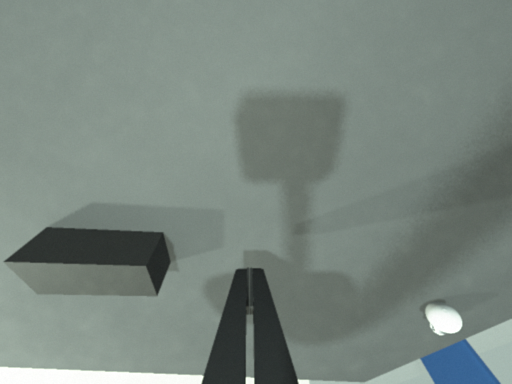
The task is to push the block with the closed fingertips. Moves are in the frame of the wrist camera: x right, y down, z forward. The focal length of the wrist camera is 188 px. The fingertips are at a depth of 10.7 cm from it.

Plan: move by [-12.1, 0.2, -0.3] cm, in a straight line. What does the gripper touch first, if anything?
The block

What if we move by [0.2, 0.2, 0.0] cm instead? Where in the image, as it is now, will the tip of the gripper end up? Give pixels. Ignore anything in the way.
[253, 275]

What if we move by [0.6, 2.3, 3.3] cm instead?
[258, 283]

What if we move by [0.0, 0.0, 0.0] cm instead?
[250, 272]

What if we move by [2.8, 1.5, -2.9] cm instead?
[314, 336]
